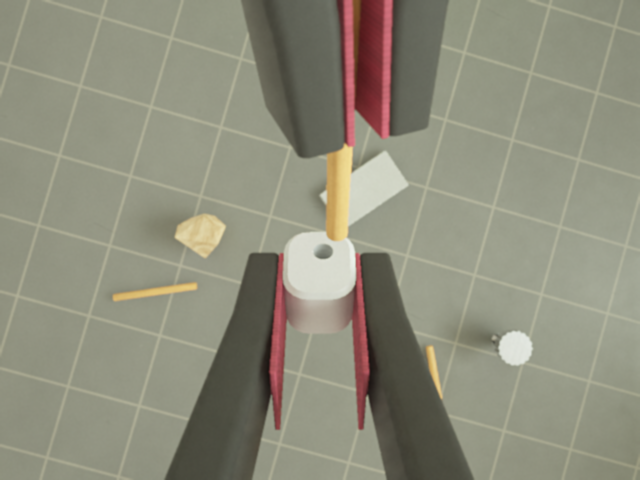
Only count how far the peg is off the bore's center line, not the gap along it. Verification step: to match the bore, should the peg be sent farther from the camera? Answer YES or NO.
YES
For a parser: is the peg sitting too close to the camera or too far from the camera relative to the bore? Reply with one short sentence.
It is too close to the camera.
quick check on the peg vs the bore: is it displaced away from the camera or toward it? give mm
toward the camera, 6.7 mm
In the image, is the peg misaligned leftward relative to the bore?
No
